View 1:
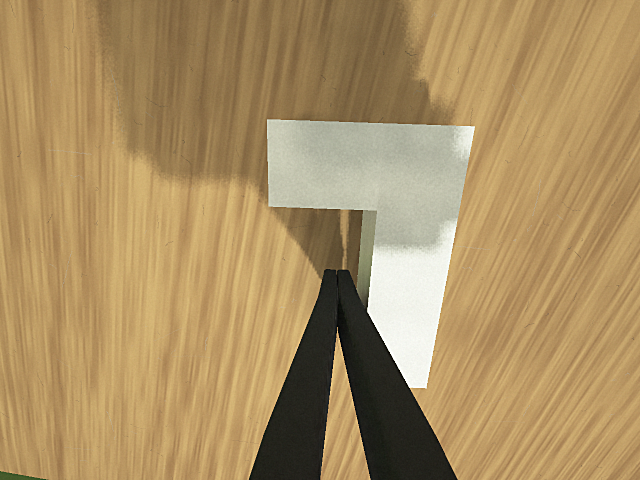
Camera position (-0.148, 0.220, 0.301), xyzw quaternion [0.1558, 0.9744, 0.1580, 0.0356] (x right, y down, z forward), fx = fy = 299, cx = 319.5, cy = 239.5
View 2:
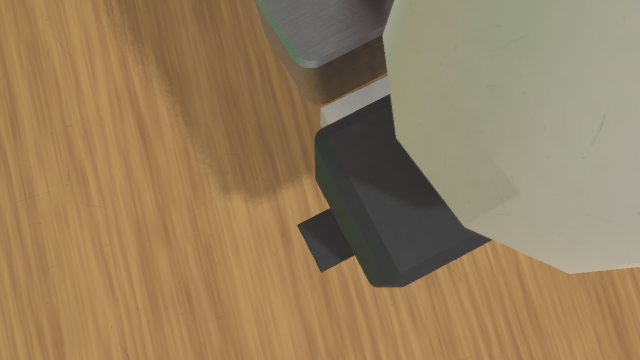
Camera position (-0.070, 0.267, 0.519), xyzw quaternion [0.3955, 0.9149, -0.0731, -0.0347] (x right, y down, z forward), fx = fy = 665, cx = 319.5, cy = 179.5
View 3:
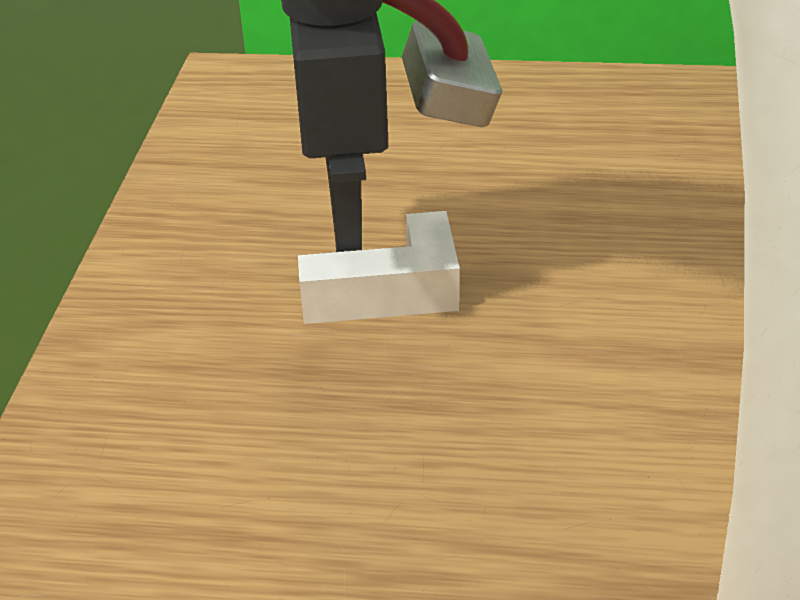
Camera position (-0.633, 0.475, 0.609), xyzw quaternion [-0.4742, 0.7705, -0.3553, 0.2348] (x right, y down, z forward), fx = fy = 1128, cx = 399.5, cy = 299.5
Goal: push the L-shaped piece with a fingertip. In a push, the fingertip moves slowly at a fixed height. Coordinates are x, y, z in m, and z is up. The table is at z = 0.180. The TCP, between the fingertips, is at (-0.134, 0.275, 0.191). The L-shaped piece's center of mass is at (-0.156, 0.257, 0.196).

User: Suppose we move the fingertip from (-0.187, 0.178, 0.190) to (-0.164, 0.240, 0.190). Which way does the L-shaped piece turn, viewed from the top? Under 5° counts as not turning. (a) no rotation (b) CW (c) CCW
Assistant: a
